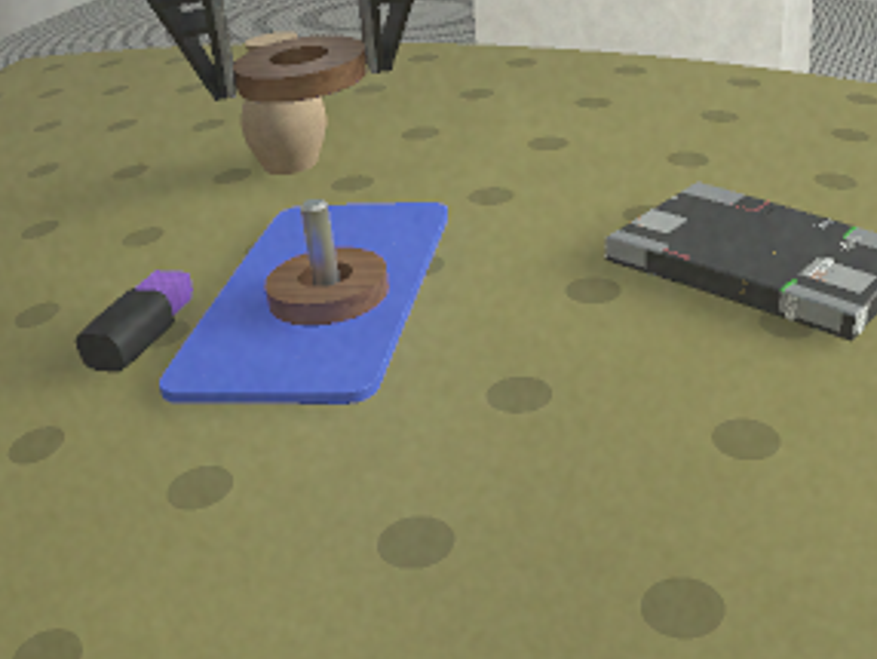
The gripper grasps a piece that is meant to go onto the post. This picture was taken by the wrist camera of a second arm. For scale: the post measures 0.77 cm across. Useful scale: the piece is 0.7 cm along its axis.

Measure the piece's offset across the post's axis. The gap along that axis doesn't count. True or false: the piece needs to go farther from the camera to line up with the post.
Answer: False
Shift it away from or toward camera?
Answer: Toward
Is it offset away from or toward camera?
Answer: Away
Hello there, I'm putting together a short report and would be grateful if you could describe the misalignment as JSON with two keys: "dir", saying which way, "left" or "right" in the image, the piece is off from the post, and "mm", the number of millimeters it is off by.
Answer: {"dir": "right", "mm": 2.1}
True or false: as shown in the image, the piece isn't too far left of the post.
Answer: True
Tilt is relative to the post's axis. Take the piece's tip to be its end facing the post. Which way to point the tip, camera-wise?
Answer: Toward the camera.
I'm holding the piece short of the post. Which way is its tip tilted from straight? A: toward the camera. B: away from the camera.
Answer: B
